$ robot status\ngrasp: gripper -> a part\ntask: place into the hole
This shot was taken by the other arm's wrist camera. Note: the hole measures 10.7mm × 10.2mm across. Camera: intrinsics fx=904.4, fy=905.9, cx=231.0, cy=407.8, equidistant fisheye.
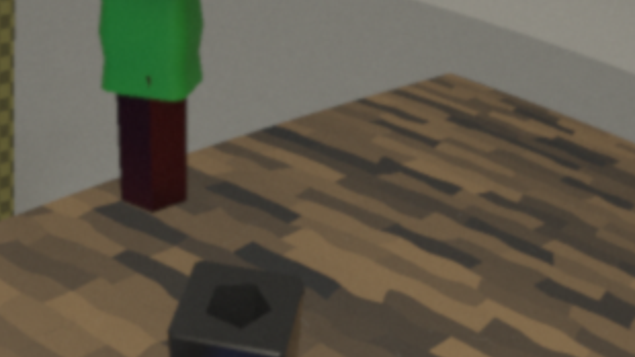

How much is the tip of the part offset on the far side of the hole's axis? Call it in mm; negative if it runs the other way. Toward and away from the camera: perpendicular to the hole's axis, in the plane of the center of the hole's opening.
3.7
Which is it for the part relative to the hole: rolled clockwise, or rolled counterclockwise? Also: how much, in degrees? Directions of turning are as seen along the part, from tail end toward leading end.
4.1° clockwise
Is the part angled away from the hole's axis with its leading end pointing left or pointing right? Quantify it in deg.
1.2° left
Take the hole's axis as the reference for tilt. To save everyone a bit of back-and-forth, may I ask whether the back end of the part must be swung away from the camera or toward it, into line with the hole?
Toward
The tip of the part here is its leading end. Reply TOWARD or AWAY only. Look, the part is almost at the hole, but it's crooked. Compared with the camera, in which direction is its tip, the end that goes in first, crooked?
TOWARD
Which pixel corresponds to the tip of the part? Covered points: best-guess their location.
(154, 196)
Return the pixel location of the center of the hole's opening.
(238, 304)
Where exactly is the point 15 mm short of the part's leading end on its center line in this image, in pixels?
(152, 105)
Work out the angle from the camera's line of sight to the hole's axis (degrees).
45.5
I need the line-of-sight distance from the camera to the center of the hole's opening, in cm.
14.6 cm
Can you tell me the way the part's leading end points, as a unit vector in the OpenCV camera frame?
[-0.03, 0.72, 0.69]
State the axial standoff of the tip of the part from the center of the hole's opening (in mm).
19.6
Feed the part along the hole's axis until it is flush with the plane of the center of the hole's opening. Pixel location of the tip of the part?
(160, 290)
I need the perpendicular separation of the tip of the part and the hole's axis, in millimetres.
13.1
